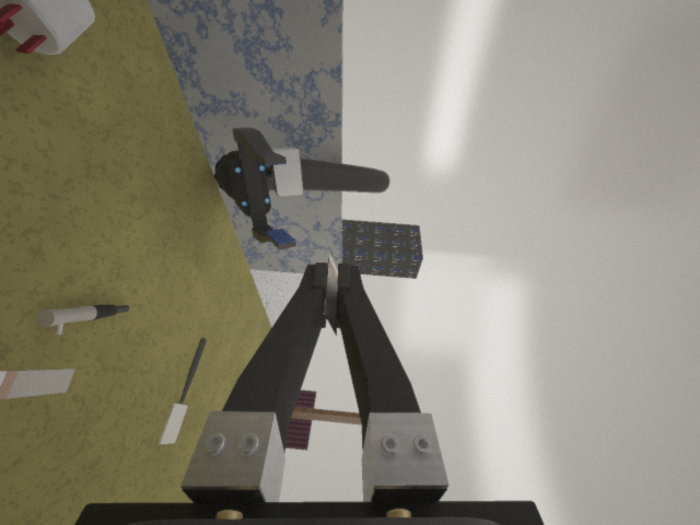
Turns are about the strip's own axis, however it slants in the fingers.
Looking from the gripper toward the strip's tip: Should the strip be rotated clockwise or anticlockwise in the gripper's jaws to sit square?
Clockwise
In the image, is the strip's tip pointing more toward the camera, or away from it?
Away
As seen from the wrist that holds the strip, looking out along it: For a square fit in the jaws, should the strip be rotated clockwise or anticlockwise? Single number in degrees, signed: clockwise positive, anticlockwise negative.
21
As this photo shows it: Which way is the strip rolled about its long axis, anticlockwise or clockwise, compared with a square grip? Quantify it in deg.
21° anticlockwise
